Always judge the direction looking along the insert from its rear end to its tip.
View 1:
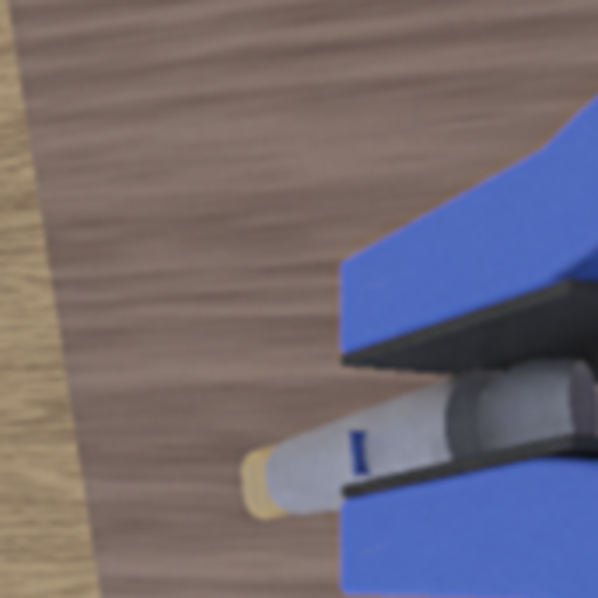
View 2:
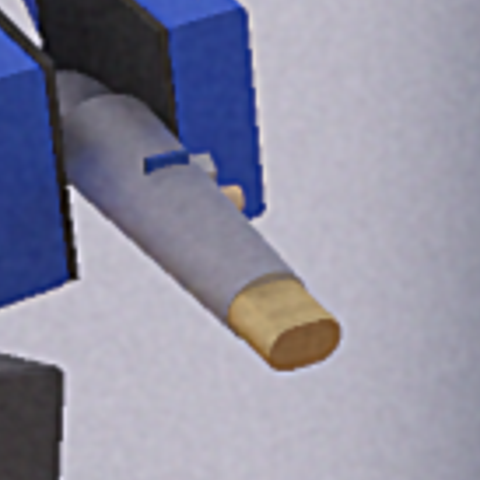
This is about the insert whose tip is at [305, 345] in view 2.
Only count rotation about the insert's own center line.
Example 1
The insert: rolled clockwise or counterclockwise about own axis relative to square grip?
Counterclockwise
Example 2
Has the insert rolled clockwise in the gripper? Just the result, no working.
No
